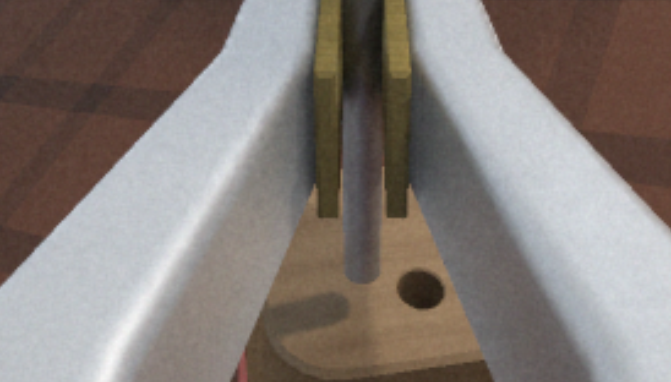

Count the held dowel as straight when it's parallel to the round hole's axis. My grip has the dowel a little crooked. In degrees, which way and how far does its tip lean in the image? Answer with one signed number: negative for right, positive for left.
-5°

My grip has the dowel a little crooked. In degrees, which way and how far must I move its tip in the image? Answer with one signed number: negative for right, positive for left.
5°

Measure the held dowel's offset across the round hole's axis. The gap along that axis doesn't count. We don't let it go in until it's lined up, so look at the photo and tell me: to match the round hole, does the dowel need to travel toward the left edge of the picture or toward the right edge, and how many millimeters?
Toward the right edge, 9 mm

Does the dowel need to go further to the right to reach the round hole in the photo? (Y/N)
Y

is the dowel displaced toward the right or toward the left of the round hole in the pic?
toward the left

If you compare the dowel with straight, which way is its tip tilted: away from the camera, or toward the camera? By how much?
Toward the camera, 2 degrees

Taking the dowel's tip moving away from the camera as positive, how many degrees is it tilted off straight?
-2°

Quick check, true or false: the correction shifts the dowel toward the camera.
False
